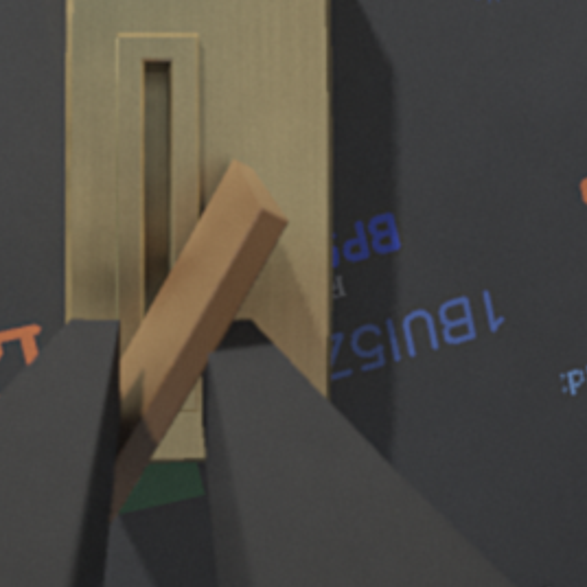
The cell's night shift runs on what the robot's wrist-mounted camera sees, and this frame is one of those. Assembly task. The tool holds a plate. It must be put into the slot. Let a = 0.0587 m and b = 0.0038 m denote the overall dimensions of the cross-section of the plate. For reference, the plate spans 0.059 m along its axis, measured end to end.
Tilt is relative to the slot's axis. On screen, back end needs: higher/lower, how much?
Higher, 6°
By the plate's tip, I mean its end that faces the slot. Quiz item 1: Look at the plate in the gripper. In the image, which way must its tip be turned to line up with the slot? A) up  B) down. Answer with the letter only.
B
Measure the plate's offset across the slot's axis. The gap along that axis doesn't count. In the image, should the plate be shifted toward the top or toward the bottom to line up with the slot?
Toward the top
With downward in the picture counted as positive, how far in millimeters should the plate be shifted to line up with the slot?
-14.5 mm
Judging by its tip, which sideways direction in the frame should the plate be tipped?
Left
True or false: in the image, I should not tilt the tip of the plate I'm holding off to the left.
False
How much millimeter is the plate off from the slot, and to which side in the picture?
1.0 mm to the right
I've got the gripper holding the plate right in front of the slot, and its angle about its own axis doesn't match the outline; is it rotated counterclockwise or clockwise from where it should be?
It's rotated 29° clockwise from where it should be.
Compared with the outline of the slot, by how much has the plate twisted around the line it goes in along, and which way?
Clockwise, 29°.
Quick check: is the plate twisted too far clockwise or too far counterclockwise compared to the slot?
clockwise
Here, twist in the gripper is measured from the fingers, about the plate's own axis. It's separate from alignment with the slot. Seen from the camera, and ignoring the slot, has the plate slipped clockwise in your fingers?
Yes
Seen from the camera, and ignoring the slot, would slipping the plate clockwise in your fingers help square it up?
No
